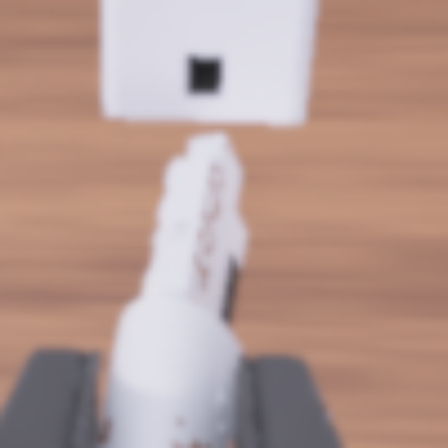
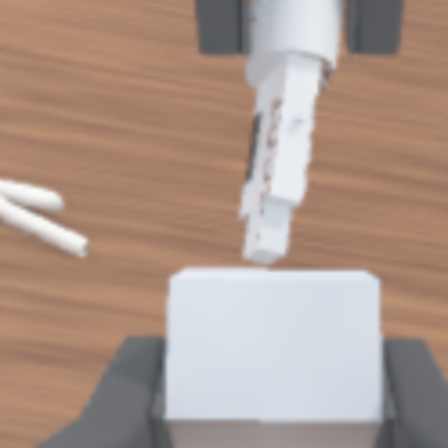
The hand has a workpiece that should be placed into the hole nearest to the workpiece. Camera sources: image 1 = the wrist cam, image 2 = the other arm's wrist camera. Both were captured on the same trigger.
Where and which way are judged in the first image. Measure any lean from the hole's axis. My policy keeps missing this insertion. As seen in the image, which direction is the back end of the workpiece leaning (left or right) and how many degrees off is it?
Left, 7 degrees

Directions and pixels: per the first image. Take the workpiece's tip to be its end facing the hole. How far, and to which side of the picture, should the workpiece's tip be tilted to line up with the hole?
7° to the left

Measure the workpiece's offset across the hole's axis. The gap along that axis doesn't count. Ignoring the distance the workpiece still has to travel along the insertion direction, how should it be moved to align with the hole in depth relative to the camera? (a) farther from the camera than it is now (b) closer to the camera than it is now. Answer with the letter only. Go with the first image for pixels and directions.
b

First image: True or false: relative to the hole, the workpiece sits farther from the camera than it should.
True

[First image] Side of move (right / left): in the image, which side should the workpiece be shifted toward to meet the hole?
Left

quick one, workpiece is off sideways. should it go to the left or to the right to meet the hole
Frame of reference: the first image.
to the left
